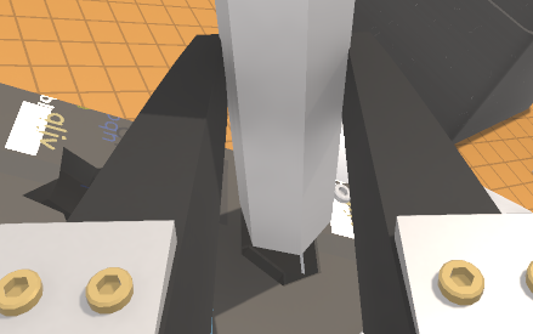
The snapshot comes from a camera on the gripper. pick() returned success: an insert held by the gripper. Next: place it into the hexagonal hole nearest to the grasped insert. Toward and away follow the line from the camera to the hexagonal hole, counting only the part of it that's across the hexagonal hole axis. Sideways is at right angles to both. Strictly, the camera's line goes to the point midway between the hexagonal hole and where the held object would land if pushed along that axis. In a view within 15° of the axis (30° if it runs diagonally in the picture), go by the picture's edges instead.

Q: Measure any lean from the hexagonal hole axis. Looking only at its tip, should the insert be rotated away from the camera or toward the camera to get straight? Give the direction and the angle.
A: Toward the camera, 27.5°
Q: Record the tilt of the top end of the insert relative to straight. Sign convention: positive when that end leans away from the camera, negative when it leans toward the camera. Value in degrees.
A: -27.5°
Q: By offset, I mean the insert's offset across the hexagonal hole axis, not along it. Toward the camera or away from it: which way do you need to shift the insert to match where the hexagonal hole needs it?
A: Away
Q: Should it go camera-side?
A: No.
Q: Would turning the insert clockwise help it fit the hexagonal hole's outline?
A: Yes.
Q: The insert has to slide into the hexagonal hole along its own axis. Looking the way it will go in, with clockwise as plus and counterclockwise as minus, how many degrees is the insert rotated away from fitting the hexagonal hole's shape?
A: -17.7°
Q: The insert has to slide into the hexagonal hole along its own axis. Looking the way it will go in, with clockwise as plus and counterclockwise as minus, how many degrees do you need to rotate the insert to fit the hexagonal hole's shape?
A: +17.7°
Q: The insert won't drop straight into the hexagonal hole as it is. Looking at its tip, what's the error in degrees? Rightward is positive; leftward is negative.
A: +14.4°
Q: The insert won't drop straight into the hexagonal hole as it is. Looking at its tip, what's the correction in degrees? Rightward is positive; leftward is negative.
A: -14.4°
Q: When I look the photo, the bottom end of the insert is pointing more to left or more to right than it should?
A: right
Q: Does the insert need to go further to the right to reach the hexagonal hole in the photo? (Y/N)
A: Y
